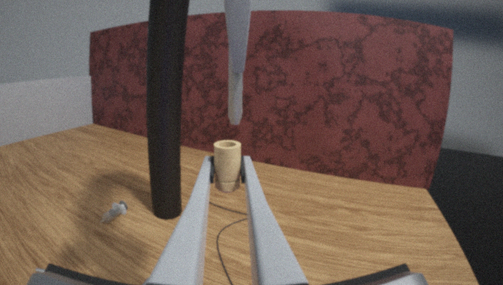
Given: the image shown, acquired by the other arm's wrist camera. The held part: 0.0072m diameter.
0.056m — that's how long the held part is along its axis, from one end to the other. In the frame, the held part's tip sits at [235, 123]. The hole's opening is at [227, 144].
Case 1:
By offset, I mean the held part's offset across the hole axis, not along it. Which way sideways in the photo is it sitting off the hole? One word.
right
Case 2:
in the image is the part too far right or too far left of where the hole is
too far right
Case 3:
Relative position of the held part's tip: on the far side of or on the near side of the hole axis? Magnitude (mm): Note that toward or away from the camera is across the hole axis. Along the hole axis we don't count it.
far side, 13.3 mm
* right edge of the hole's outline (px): [236, 144]
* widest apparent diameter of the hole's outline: 18 px
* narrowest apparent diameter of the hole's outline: 6 px
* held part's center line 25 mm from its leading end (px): [235, 76]
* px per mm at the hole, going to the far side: 0.7
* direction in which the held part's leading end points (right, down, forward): [-0.01, 0.98, 0.21]
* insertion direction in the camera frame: [0.00, 0.98, 0.21]
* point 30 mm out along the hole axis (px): [227, 81]
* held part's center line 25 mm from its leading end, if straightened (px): [235, 76]
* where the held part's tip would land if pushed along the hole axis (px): [234, 136]
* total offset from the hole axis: 13.9 mm
